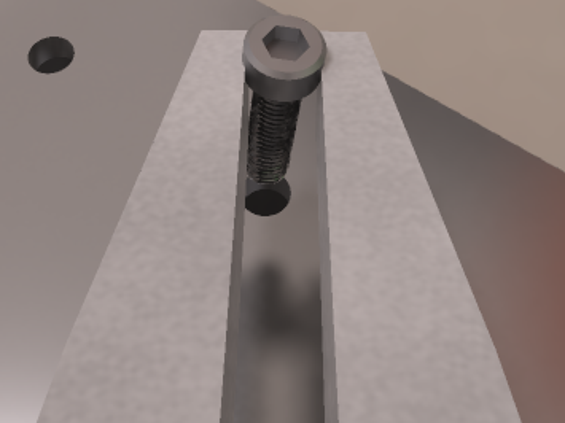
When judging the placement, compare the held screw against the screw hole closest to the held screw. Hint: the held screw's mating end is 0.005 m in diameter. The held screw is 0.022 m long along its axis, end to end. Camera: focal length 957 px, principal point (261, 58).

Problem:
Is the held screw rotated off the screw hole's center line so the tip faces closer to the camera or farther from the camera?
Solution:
closer
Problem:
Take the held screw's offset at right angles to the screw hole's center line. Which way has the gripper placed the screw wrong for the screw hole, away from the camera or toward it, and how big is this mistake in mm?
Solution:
Toward the camera, 5 mm.
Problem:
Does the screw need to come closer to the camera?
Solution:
No.
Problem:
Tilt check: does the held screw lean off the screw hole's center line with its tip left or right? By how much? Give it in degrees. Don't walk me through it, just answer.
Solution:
left, 5°
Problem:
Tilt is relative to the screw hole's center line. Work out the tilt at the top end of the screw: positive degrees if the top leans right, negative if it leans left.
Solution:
+5°
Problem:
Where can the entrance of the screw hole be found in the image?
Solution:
(265, 193)
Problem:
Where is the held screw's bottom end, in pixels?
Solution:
(265, 166)
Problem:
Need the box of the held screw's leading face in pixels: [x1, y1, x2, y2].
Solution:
[243, 147, 287, 185]
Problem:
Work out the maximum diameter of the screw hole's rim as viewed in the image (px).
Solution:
51 px
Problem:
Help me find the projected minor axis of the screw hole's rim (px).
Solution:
45 px
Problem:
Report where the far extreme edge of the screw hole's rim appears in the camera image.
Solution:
(264, 170)
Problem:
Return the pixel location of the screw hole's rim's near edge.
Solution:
(265, 216)
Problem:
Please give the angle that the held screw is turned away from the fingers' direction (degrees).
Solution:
74°
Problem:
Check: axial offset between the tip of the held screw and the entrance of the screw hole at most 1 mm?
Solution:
no
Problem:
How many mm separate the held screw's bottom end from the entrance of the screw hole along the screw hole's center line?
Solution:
15 mm
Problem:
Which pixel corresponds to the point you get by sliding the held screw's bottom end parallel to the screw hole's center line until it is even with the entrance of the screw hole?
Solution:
(266, 227)
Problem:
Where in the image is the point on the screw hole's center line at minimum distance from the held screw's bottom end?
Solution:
(264, 130)
